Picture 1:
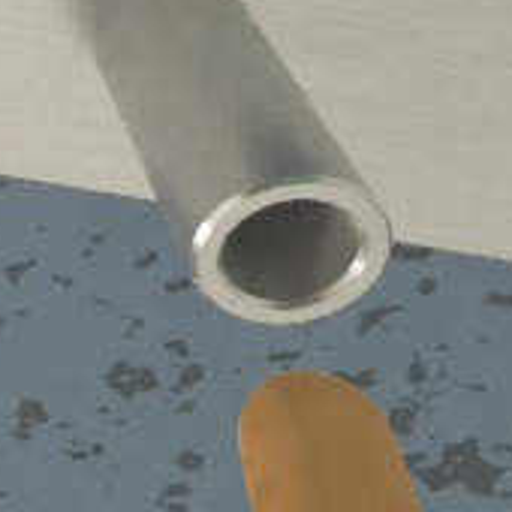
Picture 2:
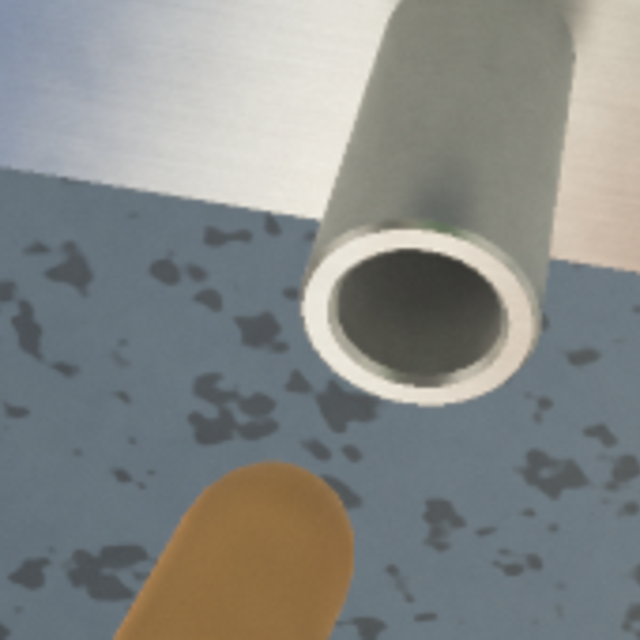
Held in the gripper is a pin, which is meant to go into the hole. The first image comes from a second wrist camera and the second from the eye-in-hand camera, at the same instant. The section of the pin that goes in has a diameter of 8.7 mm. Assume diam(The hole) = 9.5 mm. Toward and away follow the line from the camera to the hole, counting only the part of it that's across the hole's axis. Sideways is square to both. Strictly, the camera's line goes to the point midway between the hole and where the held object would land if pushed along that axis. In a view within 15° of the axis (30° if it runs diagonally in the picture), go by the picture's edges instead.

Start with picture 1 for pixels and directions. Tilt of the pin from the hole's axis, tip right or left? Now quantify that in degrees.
right, 9°
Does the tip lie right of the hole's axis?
no
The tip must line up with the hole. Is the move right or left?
right
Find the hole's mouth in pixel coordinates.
(292, 255)
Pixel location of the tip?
(300, 390)
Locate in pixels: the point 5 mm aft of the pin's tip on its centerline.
(320, 459)
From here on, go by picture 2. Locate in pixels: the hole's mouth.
(418, 319)
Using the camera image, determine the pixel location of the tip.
(300, 487)
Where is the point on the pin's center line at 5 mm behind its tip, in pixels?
(255, 574)
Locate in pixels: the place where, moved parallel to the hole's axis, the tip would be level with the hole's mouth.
(347, 320)
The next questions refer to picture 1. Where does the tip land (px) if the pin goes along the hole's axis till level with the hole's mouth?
(233, 256)
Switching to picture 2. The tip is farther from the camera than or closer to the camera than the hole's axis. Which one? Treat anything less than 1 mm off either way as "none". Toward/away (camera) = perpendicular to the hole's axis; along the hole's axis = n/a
farther
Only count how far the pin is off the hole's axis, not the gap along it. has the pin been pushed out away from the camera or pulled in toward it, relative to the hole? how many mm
pushed out away from the camera, 1 mm
